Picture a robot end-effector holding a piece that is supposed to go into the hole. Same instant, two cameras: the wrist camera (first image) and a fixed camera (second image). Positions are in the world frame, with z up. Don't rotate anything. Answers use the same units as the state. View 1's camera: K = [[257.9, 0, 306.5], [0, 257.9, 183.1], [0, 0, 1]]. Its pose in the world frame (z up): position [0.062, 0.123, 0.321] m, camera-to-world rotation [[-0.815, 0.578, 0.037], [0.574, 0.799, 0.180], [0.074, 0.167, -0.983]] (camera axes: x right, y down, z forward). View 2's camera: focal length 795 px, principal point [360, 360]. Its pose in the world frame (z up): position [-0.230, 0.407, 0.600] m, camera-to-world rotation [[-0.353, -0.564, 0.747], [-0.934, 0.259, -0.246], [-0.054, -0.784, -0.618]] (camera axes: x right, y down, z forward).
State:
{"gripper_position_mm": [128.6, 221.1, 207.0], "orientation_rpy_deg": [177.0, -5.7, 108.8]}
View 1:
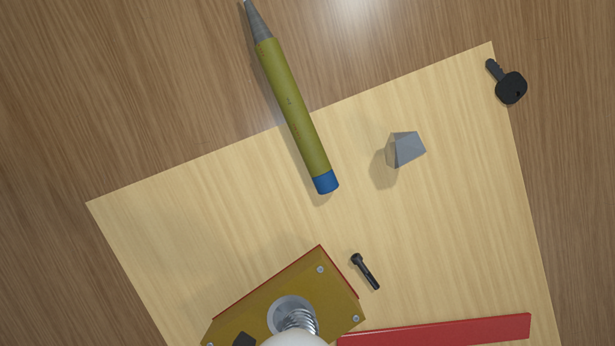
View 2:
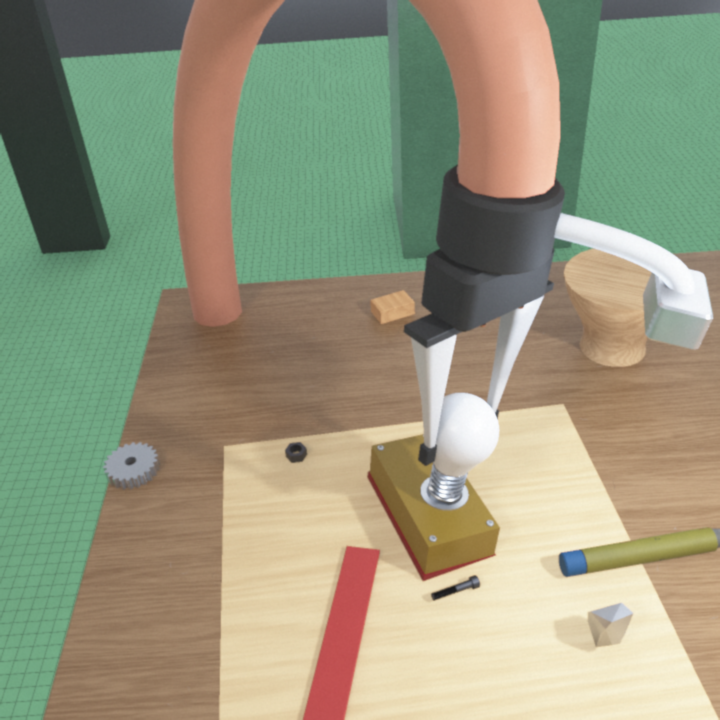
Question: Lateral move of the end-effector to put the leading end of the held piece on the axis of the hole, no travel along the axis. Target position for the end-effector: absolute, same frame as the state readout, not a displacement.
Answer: [134.2, 217.4, 206.6]

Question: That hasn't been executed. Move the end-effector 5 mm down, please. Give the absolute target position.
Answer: [128.6, 221.1, 202.0]
